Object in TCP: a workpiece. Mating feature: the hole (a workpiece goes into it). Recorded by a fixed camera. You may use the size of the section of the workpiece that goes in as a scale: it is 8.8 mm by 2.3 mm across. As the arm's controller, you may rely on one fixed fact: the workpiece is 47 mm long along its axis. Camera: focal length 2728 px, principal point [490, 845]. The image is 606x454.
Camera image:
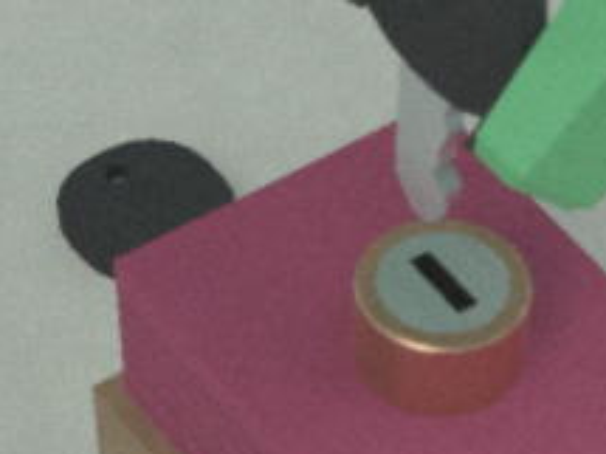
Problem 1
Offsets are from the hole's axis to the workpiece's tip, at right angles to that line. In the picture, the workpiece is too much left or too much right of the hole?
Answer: Too much left
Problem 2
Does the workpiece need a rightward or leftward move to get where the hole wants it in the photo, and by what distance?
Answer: Rightward, 2 mm
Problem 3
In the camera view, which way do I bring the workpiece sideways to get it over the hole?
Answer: To the right
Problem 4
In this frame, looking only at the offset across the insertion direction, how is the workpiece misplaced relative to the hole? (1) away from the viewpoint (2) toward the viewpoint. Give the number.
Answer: 2
